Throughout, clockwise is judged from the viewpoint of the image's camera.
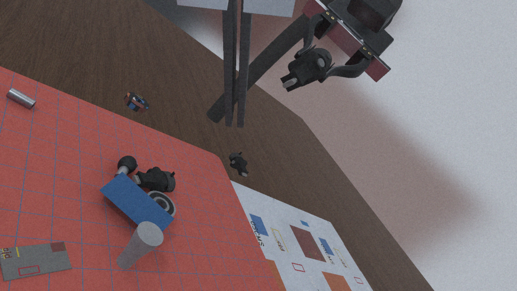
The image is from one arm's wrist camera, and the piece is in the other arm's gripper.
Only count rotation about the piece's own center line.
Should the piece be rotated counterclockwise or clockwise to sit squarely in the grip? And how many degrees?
Counterclockwise, 21.1°
